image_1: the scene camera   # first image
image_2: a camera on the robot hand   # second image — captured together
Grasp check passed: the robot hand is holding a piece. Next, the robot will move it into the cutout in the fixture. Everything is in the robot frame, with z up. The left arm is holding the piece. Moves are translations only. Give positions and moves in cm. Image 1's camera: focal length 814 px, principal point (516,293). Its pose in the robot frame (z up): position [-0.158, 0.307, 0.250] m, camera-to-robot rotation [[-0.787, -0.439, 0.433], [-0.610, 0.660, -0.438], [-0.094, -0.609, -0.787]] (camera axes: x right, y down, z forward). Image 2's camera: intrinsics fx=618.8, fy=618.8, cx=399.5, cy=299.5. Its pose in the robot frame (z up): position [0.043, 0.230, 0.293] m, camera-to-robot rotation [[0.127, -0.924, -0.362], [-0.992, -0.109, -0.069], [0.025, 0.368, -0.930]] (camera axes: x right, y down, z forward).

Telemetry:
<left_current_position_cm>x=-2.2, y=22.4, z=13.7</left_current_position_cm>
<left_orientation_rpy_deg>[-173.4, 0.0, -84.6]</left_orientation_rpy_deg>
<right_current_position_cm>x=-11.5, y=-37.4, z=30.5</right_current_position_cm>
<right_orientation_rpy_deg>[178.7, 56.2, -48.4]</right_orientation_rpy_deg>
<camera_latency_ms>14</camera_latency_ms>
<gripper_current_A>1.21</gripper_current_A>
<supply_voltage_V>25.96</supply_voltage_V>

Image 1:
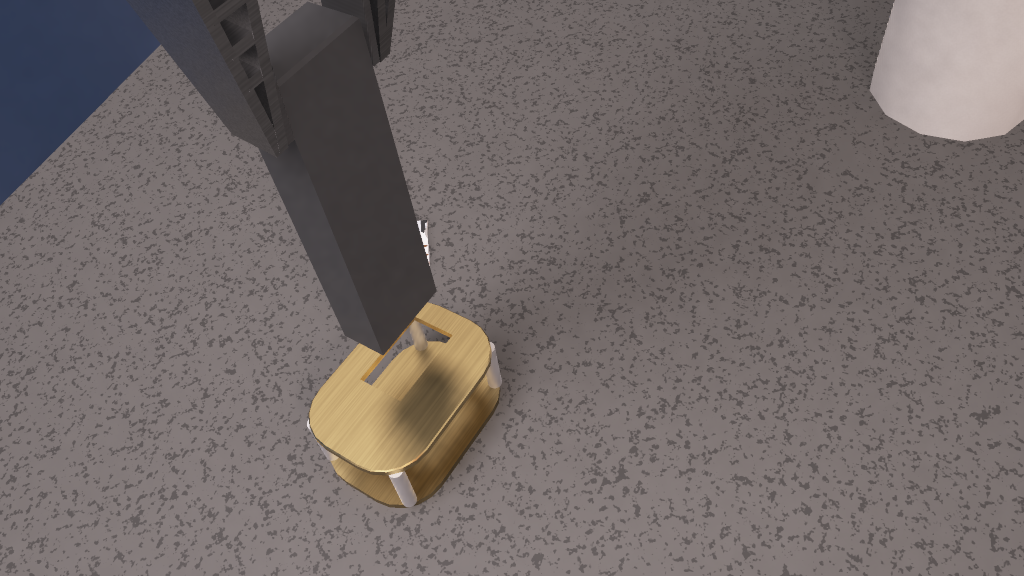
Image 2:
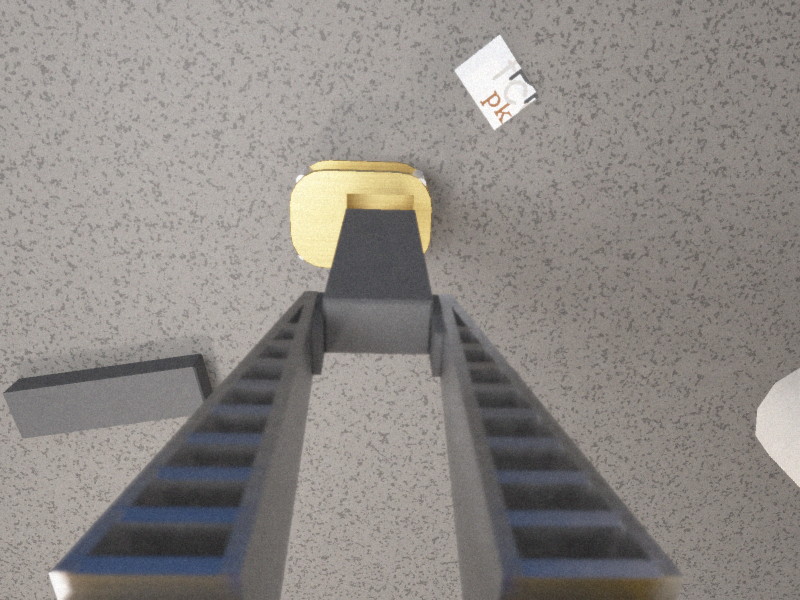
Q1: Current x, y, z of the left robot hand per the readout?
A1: x=-2.2, y=22.4, z=13.7

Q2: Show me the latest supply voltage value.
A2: 25.96 V

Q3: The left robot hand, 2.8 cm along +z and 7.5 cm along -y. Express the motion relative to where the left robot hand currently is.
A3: x=0.0, y=-7.5, z=2.8

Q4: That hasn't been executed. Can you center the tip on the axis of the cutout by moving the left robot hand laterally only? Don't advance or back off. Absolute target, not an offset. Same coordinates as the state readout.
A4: x=-2.2, y=22.4, z=13.7
